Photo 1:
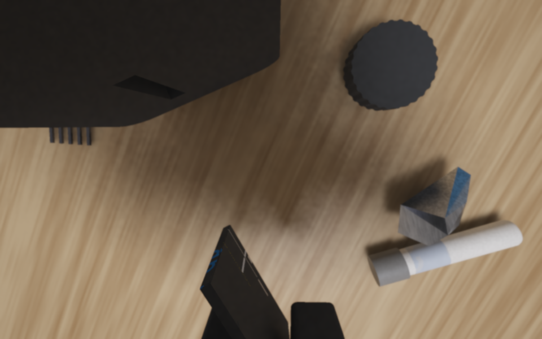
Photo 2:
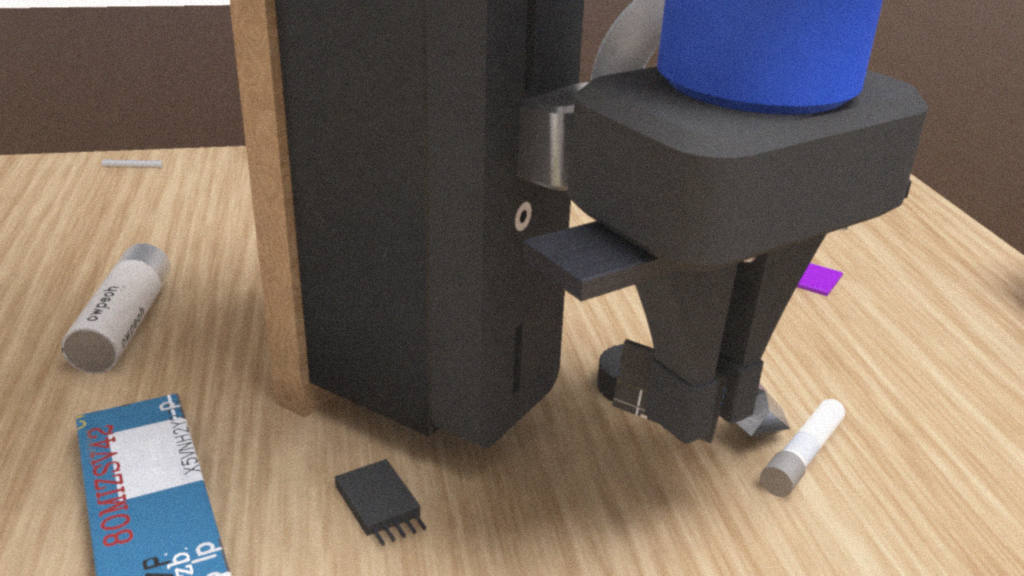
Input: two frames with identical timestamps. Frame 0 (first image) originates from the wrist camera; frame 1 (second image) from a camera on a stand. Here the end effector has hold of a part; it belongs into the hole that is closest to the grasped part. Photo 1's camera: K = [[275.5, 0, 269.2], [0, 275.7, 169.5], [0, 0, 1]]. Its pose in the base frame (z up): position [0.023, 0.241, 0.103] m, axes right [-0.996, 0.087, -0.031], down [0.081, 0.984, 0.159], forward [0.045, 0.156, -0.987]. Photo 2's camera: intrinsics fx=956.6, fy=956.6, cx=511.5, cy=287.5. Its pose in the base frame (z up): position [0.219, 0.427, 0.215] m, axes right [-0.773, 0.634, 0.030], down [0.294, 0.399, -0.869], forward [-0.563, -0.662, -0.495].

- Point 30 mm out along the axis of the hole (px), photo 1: [213, 211]

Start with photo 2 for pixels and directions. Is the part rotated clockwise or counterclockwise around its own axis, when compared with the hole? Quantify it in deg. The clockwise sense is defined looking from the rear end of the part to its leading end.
1° clockwise
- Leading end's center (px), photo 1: [217, 249]
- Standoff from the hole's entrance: 35.9 mm
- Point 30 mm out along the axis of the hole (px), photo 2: [598, 391]
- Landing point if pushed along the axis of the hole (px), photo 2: [519, 335]
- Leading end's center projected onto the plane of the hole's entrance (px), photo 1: [139, 82]
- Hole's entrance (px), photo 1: [156, 89]
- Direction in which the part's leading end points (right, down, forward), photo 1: [-0.47, -0.87, -0.18]

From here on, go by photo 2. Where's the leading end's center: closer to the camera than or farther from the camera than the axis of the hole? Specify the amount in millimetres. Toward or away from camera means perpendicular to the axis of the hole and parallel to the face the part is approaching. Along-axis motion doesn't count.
4.9 mm closer

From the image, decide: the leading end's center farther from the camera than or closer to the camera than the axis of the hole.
Closer
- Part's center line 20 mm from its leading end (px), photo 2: [681, 395]
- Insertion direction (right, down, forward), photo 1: [-0.38, -0.91, -0.14]

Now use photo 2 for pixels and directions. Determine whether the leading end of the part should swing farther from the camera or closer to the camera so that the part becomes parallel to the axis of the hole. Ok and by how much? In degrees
6° farther
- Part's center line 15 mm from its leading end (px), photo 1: [252, 306]
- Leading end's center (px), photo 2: [619, 372]
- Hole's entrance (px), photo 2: [517, 359]
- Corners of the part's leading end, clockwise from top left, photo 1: [222, 227], [230, 224], [210, 282], [198, 288]

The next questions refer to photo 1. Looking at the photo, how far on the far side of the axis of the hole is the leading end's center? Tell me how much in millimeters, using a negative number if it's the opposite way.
-8.5

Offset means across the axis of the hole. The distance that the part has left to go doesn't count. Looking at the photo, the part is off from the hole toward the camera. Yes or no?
Yes
